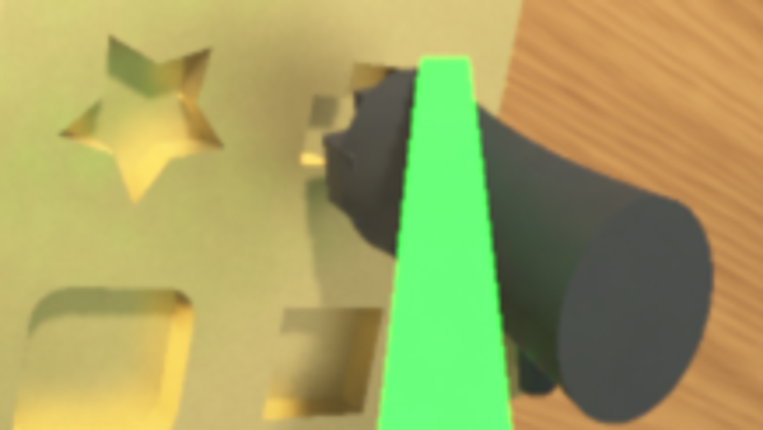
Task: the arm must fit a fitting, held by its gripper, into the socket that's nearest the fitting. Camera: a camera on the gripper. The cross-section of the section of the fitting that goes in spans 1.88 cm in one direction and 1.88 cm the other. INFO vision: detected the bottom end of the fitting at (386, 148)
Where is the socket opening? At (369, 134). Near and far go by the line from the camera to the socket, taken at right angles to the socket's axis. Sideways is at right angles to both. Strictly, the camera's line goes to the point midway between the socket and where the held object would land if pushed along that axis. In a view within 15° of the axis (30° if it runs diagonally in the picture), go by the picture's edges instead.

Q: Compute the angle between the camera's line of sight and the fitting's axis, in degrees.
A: 36.2°
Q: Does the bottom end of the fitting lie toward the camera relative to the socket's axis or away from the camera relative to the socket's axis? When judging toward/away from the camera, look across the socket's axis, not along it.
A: toward
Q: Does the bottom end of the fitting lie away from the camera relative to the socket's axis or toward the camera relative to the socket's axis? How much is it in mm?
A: toward, 2.1 mm
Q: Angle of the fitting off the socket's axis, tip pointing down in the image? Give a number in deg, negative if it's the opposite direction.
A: -4.8
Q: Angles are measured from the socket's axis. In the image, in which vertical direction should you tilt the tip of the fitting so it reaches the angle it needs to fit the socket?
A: Down
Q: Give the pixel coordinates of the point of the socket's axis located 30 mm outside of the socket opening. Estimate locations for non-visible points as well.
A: (499, 195)
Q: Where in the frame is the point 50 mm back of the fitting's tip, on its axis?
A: (635, 311)
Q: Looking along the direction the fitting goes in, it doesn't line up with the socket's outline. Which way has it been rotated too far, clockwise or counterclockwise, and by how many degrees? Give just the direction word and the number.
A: counterclockwise 19.7
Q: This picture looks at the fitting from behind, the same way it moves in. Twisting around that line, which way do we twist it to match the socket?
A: Clockwise.
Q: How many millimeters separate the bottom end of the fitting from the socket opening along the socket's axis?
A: 8.1 mm
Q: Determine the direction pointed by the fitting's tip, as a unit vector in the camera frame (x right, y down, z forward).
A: [-0.53, -0.32, 0.78]
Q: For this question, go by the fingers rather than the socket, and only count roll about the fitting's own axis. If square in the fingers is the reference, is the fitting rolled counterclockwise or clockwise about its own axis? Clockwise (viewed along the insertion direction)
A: clockwise
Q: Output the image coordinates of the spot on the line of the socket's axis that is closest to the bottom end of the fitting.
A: (400, 149)
